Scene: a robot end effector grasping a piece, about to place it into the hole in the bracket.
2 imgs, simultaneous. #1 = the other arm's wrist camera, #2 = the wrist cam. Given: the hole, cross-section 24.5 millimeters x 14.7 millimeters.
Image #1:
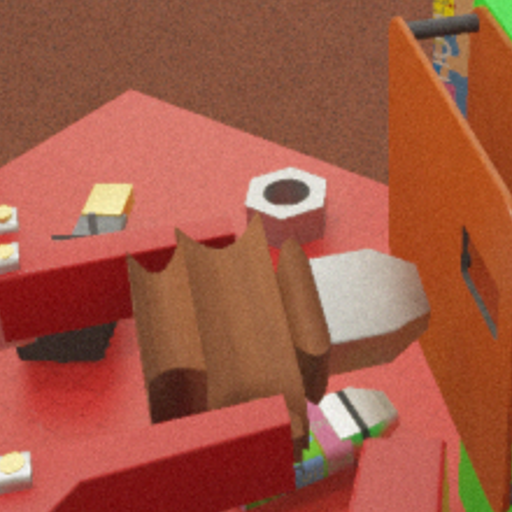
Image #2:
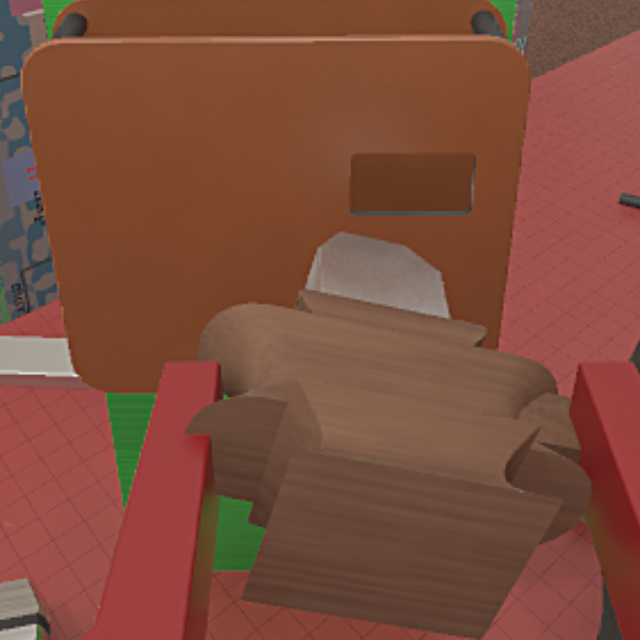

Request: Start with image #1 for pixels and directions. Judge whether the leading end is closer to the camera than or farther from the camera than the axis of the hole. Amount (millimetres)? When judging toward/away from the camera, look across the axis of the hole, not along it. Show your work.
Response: Image #1: leading end at (421, 296), hole at (479, 281)
Image #2: leading end at (367, 254), hole at (411, 184)
Let g be the gap along the axis, d the offset away from image #1's camera, and s the offset downward in image #1
s ≈ 0.8 mm
In image #1 it looks 13.5 mm out along the axis: 0.96 g + 0.27 d = 13.5
In image #2 it looks -10.8 mm across the axis (right is positive): -0.87 d + 0.49 s = -10.8
Solving: g = 10.4 mm, d = 12.9 mm
So: 12.9 mm farther

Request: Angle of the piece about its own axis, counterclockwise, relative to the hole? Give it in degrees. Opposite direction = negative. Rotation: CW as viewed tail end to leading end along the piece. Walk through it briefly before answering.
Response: Across its leading end, its midline runs from (413, 273) to (429, 320)
Matched to the hole, that would run from (413, 278) to (430, 315)
So it's rolled about 15° clockwise
So: -15

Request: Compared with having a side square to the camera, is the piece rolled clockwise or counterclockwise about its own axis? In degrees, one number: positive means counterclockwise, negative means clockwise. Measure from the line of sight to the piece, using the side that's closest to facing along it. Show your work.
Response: Across its leading end, its midline runs from (413, 273) to (429, 320)
Square to the camera, that would run from (416, 267) to (426, 325)
So it's rolled about 34° counterclockwise
So: 34

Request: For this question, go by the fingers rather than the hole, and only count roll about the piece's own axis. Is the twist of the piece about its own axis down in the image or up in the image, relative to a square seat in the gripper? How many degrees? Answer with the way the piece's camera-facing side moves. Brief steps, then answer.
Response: Across its leading end, its midline runs from (413, 273) to (429, 320)
Square in the fingers, that would run from (413, 278) to (430, 315)
So it's rolled about 15° down in the image
So: 15° down
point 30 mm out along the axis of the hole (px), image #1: (345, 308)
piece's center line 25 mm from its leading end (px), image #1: (312, 318)
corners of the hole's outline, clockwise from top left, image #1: (462, 222), (499, 289), (496, 343), (460, 273)
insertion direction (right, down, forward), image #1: [0.94, -0.13, 0.32]
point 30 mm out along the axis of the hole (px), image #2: (430, 282)
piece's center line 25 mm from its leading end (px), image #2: (376, 346)
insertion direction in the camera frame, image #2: [0.01, -0.46, 0.89]
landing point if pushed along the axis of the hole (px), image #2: (364, 222)
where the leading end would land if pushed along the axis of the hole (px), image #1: (464, 287)
